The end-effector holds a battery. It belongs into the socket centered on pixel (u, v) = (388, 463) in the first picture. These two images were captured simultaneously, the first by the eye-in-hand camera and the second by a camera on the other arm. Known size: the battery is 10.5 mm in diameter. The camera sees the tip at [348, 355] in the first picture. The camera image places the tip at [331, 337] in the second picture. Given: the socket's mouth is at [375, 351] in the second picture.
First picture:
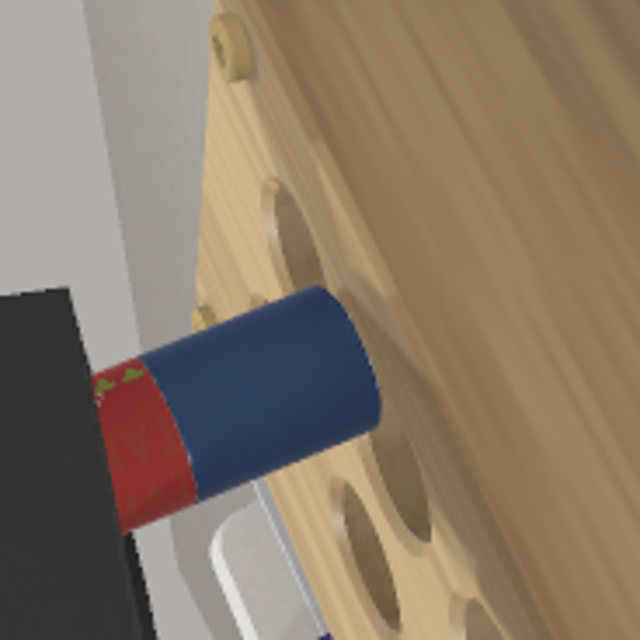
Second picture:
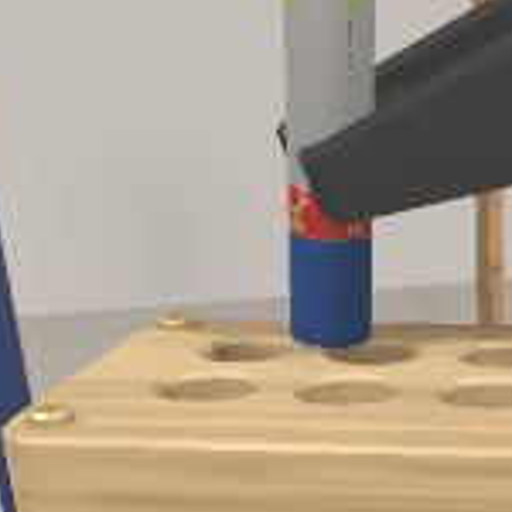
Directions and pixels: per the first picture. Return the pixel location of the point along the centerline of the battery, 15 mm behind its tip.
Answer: [145, 438]
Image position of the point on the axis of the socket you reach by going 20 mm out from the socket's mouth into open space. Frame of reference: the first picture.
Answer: [108, 553]
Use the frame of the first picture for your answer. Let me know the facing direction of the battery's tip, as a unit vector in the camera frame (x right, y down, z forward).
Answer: [0.92, -0.36, 0.15]
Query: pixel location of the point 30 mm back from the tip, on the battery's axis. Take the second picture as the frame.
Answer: [329, 87]
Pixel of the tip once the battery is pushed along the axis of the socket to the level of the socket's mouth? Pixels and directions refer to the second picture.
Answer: [331, 341]
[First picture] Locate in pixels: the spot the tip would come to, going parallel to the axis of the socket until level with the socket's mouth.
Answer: [356, 352]
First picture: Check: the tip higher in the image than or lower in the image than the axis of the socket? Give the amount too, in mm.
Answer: Higher, 7.7 mm
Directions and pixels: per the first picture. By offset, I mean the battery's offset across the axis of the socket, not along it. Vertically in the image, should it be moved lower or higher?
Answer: Lower
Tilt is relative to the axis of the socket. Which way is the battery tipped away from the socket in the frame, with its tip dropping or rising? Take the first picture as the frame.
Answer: rising
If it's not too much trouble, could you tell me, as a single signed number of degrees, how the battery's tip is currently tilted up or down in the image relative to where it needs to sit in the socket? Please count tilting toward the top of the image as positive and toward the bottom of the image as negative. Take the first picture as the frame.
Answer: +4.7°
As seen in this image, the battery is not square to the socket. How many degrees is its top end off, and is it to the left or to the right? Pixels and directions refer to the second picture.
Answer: 3.8 degrees, to the right
